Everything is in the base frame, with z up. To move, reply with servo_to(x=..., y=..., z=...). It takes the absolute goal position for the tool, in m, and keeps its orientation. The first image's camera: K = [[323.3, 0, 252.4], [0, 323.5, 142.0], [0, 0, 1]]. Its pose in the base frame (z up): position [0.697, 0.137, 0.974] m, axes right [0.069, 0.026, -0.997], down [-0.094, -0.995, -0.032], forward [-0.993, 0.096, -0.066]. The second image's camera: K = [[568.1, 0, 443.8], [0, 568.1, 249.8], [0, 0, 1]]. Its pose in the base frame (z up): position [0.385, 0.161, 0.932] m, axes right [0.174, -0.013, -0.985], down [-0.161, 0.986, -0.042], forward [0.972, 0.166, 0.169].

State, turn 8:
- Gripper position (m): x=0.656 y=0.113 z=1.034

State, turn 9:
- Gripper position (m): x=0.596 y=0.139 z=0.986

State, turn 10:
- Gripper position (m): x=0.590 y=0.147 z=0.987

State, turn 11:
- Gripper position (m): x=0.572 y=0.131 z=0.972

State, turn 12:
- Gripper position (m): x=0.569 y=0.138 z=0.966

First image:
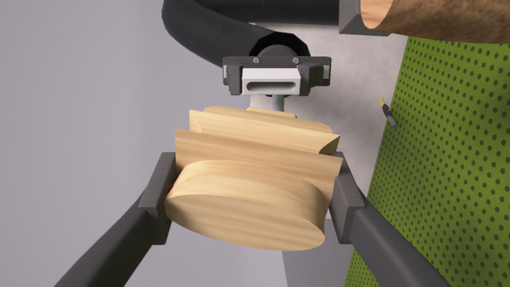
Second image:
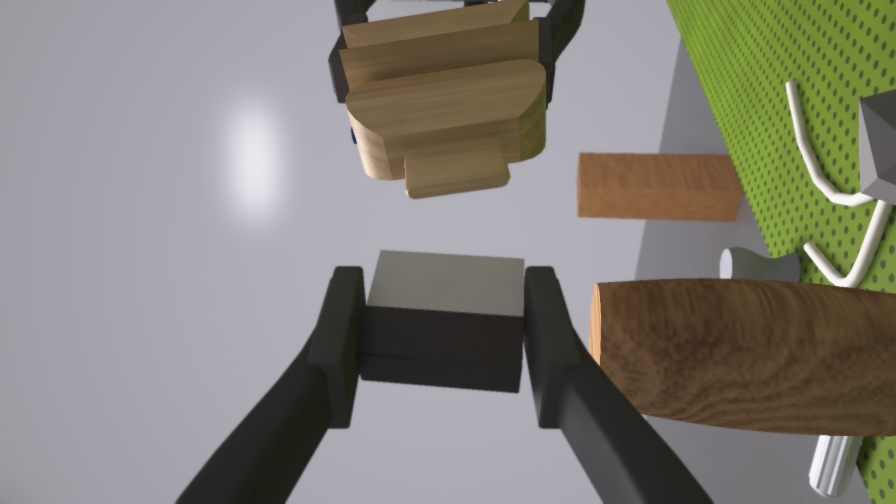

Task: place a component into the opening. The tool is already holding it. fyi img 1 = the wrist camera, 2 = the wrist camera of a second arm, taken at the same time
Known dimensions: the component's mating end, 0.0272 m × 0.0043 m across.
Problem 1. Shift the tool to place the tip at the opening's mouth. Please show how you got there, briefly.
Now at x=0.569 y=0.138 z=0.966
Move by x=-0.014 y=0.018 z=-0.001
x: 0.569 - 0.014 = 0.555
y: 0.138 + 0.018 = 0.156
z: 0.966 - 0.001 = 0.965
Answer: servo_to(x=0.555, y=0.156, z=0.965)

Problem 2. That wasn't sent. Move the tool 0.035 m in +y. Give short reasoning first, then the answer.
Now at x=0.569 y=0.138 z=0.966
Move by x=0.000 y=0.035 z=0.000
x: 0.569 + 0.000 = 0.569
y: 0.138 + 0.035 = 0.173
z: 0.966 + 0.000 = 0.966
Answer: servo_to(x=0.569, y=0.173, z=0.966)

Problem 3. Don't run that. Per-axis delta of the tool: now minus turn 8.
x=-0.087 y=0.025 z=-0.068

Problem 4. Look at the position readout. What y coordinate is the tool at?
0.138
